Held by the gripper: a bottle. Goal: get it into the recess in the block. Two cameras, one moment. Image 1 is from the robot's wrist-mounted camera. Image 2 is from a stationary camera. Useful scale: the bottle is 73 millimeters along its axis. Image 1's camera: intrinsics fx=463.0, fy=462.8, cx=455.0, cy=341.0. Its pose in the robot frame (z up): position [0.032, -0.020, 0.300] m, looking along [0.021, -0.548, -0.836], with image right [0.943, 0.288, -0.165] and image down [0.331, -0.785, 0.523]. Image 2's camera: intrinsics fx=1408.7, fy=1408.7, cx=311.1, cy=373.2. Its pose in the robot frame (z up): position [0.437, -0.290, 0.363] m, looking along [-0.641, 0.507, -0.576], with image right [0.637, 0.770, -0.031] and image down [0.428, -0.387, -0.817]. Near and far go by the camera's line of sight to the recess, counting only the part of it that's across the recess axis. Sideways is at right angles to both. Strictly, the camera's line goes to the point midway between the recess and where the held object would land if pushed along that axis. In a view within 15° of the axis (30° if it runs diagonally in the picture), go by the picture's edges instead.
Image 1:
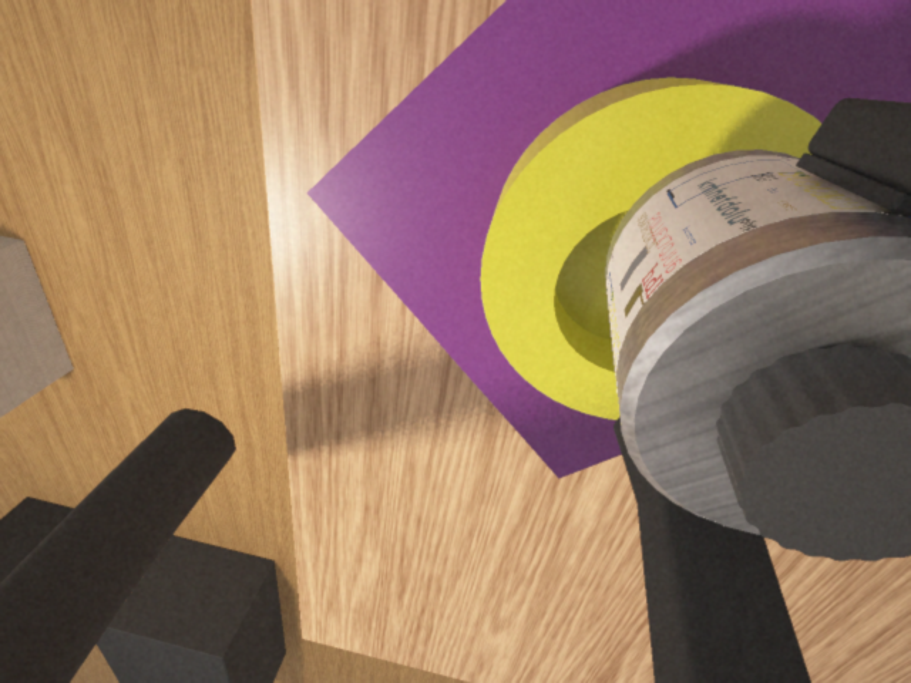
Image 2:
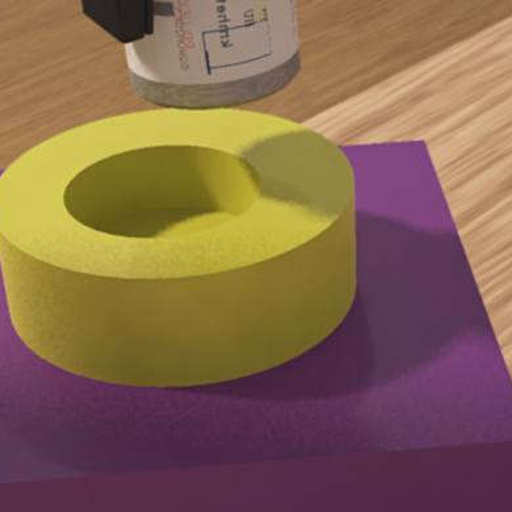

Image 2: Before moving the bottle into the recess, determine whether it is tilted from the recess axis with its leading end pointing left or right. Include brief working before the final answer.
Leading end at (216, 78)
20 mm back along its center line: (209, 17)
If it were straight, that would be at (212, 18)
The difference has a component of 3.2 px left
At about 3.22 px/mm, that's 3.2 / 3.22 = 1.0 mm
Its rear end leans asin(1.0 / 20) = 3° that way, so its leading end points right
So: Right
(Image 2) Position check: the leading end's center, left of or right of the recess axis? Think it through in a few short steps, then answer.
Leading end at (216, 78), recess at (162, 189)
Gap along the axis ≈ 29.4 mm
Pushed straight in, it lands at (223, 162)
Its miss has a component of 62.3 px right
Scale that way ≈ 3.08 px/mm
Offset = 62.3 / 3.08 = 20.2 mm
So: Right
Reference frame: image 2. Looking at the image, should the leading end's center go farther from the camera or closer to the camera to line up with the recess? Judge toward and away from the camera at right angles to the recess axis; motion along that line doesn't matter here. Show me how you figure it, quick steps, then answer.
Image 2: leading end at (216, 78), recess at (162, 189)
Image 1: leading end at (718, 263), recess at (650, 298)
Let g be the gap along the axis, d the offset away from image 2's camera, and s the offset to the right in image 2
s ≈ 20.2 mm
In image 2 it looks 33.1 mm out along the axis: 0.89 g + 0.46 d - 0.01 s = 33.1
In image 1 it looks -2.1 mm out along the axis: 0.48 g - 0.87 d - 0.14 s = -2.1
Solving: g = 29.5 mm, d = 15.4 mm
So: Closer
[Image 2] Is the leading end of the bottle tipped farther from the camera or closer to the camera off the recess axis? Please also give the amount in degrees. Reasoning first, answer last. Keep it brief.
If it were straight, the bottle would be seen about 67° from end-on
It's seen about 69° from end-on
Its rear end leans 69 - 67 = 2° farther from the camera, so its leading end points closer to the camera
So: 2° closer
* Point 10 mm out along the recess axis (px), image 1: (656, 312)
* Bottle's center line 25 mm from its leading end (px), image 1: (747, 309)
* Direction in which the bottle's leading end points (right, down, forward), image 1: [0.23, -0.52, 0.82]
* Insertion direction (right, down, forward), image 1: [0.16, -0.52, 0.84]
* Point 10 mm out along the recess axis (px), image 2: (160, 160)
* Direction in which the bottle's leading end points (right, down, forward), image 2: [0.08, 0.83, 0.55]
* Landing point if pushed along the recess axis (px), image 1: (688, 226)
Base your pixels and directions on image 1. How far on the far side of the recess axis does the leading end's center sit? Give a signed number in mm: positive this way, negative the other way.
-16.4
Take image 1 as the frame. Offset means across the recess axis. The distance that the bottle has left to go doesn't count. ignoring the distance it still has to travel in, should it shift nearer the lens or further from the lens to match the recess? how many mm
further from the lens, 16.4 mm
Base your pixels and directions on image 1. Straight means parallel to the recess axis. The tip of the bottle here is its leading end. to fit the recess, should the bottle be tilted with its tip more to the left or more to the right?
left
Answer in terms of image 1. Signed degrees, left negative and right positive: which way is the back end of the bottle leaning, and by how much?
-3°
